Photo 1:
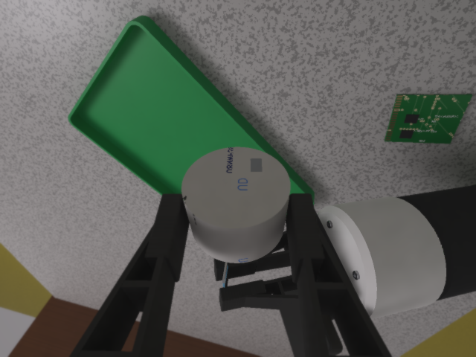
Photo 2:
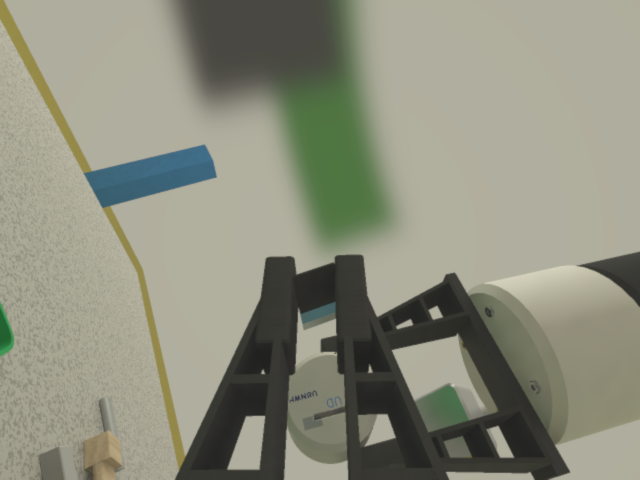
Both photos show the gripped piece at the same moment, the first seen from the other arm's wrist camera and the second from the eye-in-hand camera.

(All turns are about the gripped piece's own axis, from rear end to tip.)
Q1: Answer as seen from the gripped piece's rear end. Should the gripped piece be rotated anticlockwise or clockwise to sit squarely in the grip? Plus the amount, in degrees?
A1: clockwise, 20 degrees
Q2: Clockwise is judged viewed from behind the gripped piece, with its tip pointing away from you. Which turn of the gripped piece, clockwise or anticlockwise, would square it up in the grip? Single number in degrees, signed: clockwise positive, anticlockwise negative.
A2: 20
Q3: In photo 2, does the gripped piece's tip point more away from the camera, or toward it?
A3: away
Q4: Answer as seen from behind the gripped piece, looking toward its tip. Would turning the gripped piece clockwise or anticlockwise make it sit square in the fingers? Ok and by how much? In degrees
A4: clockwise, 20 degrees
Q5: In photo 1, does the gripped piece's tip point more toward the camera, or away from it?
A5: toward
